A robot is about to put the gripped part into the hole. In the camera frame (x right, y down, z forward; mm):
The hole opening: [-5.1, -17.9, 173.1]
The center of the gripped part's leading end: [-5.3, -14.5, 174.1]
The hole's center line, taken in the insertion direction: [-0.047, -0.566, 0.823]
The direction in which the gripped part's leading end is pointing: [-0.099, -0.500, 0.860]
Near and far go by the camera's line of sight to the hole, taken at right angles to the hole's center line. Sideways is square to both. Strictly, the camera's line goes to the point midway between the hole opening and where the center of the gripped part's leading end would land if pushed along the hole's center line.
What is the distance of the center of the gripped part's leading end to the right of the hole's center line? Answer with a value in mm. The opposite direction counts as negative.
-0.3

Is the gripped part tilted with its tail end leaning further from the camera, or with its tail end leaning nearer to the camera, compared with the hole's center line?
nearer

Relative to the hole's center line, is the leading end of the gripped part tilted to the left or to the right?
left

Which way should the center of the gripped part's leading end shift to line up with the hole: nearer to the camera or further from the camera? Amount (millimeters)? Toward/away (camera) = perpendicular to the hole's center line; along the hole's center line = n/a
3.4 mm nearer
